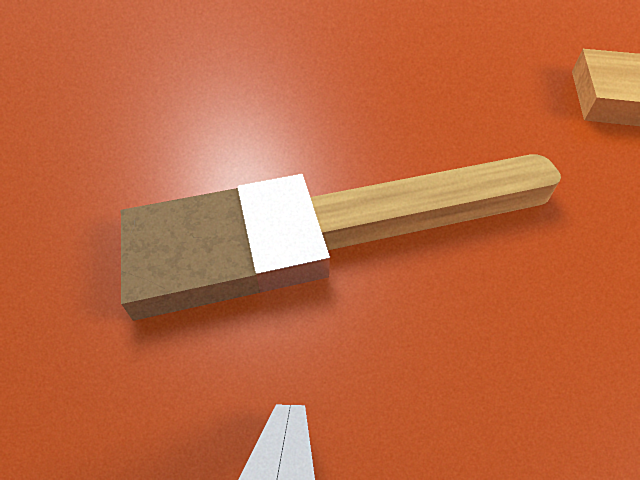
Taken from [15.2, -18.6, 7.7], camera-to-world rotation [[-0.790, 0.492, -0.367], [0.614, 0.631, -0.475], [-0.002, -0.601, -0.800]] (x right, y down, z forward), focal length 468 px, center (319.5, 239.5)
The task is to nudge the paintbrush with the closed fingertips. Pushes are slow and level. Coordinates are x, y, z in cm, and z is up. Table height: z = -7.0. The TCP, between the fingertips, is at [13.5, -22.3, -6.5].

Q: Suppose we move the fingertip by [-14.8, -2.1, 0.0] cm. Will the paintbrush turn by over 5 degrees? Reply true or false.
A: true
